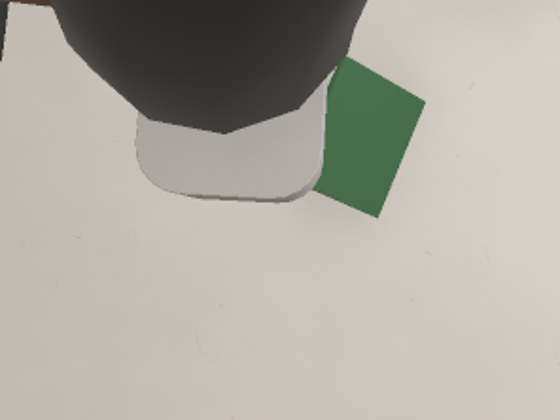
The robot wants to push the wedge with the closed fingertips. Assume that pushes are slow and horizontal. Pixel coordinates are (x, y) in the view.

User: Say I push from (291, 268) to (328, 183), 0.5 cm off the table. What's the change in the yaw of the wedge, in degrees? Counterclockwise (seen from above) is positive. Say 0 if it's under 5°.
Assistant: 0
